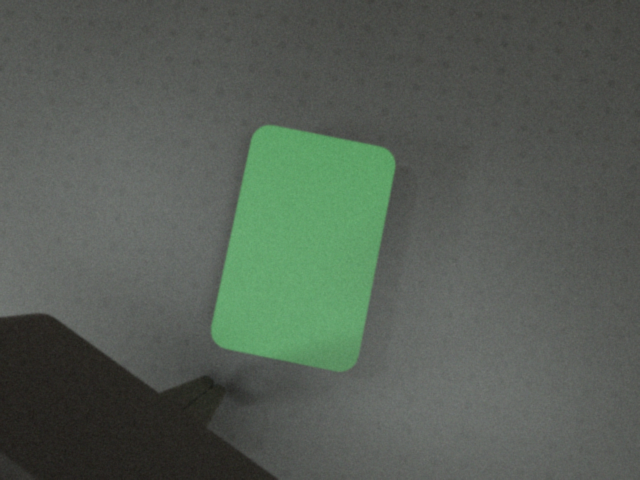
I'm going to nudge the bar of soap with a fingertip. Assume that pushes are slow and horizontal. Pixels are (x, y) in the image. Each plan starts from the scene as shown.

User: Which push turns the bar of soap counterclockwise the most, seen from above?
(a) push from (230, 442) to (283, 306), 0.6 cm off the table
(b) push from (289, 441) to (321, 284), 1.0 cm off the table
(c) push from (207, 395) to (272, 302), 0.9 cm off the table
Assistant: (b)
